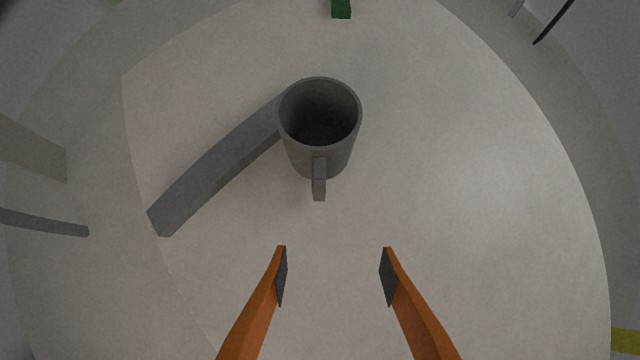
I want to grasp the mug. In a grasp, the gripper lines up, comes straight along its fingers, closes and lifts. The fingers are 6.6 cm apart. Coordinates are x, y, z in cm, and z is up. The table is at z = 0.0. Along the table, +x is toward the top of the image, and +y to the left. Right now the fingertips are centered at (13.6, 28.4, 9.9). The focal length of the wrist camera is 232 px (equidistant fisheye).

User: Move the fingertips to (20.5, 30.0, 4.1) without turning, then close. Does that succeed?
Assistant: Yes.

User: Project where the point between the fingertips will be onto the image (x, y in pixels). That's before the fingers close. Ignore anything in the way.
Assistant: (313, 183)

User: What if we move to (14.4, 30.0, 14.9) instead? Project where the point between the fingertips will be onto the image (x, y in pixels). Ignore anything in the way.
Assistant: (307, 252)

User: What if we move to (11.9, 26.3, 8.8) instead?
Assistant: (360, 279)

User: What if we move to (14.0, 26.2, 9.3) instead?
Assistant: (363, 253)

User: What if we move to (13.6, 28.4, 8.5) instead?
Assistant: (333, 258)
